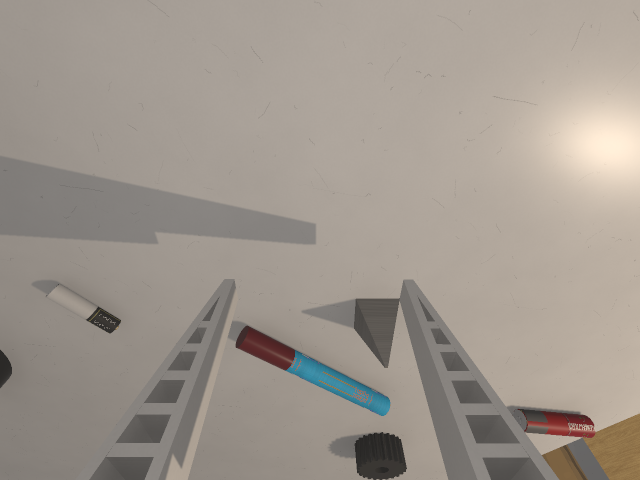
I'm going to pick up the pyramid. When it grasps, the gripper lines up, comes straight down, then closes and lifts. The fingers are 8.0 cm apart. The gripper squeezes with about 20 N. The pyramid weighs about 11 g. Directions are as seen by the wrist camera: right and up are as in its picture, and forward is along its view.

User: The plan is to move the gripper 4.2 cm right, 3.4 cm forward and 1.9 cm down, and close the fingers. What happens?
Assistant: The fingers miss it, and close on air.

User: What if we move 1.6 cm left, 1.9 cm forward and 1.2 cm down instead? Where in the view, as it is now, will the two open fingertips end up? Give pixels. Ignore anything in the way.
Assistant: (216, 306) and (363, 306)

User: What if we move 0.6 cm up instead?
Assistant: (235, 277) and (400, 278)
